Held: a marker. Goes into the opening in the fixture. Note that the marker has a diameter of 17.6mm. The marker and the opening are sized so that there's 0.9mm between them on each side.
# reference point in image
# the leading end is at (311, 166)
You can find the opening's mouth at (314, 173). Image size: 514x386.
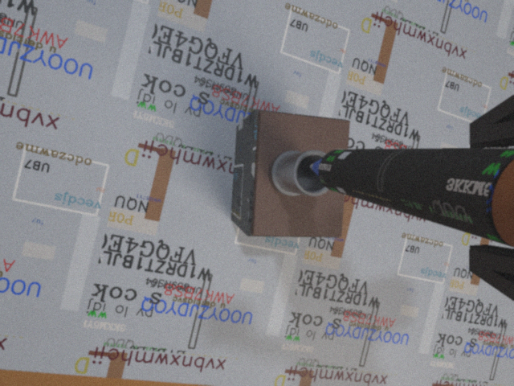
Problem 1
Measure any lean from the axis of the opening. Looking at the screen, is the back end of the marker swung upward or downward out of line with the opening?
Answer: downward
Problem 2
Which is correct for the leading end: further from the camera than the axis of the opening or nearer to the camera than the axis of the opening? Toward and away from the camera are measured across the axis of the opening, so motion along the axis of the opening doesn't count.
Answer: nearer
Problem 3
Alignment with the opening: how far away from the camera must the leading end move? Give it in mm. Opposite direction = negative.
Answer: 2.8
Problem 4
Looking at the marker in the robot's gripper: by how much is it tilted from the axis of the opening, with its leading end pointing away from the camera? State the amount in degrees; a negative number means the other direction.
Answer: 3.6
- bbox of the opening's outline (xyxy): [297, 154, 331, 191]
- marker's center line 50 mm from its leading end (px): (360, 173)
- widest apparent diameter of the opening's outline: 37 px
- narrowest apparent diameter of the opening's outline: 34 px
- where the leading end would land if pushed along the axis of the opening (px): (309, 166)
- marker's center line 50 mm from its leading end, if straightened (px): (368, 163)
